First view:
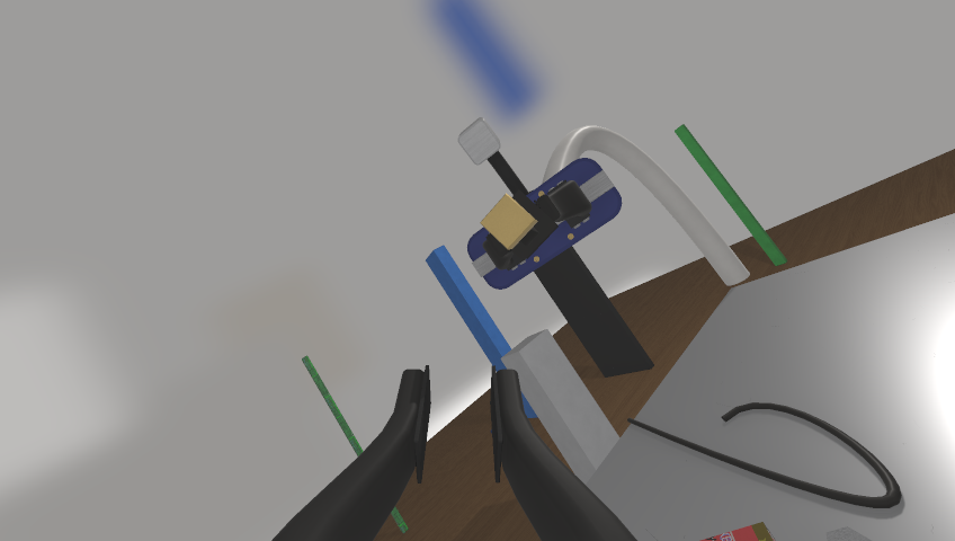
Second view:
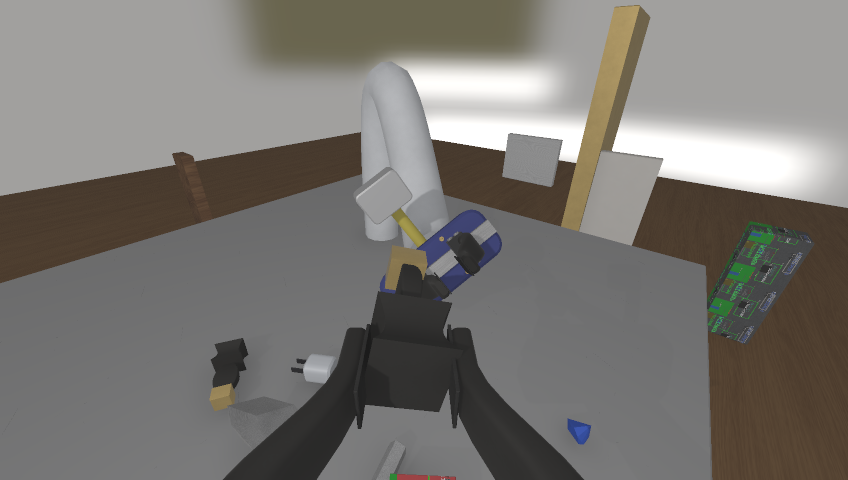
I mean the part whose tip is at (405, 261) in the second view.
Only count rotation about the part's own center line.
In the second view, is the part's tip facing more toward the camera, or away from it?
Away

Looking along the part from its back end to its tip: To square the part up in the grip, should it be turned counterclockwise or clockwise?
Counterclockwise

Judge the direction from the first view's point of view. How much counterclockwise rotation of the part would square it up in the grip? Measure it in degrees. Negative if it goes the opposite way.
-13

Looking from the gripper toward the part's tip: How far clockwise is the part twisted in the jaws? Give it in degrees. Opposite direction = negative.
13

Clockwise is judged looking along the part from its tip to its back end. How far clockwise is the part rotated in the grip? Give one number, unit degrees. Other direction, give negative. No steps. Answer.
-13
